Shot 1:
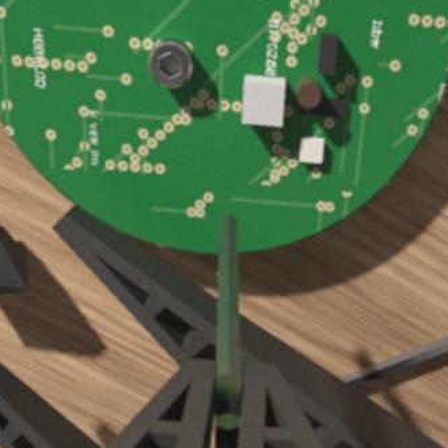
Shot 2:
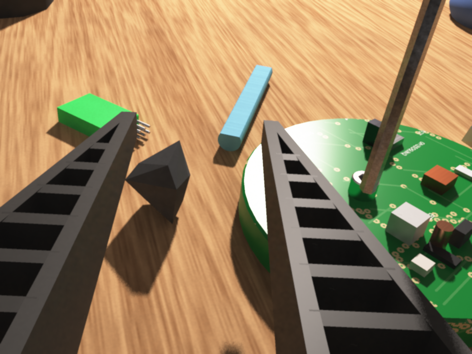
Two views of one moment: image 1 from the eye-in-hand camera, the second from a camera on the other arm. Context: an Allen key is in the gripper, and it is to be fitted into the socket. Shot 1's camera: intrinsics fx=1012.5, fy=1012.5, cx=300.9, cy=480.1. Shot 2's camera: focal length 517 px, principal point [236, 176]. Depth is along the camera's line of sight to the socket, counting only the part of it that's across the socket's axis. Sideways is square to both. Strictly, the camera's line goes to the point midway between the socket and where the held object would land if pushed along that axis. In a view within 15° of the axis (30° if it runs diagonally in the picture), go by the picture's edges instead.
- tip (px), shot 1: [228, 222]
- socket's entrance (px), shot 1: [169, 65]
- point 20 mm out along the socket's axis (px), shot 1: [158, 86]
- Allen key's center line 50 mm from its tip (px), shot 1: [228, 337]
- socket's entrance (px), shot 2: [366, 178]
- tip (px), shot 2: [367, 189]
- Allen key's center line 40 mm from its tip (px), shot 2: [423, 29]
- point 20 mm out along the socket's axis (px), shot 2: [383, 119]
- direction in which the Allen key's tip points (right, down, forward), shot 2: [-0.11, 0.77, 0.62]
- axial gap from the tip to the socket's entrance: 14.7 mm
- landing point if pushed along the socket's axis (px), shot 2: [353, 235]
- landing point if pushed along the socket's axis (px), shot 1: [232, 200]
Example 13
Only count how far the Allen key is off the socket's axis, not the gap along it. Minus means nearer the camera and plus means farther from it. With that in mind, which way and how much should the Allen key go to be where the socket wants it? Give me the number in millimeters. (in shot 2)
+28.0 mm
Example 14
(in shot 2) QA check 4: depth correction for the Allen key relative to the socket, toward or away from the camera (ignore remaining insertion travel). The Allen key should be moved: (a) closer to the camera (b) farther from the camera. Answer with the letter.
b
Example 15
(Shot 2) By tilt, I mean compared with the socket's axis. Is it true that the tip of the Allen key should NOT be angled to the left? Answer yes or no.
yes
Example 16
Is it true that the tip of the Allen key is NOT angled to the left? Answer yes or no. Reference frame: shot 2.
no
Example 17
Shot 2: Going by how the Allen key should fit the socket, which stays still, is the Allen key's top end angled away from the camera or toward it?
The top end is angled 3.1 degrees toward the camera.
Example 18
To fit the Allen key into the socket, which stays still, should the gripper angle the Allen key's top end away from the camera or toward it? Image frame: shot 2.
Angle the top end 3.1 degrees away from the camera.
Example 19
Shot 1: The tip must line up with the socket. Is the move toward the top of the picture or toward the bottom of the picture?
up
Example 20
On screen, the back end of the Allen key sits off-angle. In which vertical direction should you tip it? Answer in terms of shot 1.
Up
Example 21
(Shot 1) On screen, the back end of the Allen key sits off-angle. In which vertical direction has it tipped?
Down
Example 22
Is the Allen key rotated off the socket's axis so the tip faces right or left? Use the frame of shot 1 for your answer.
left
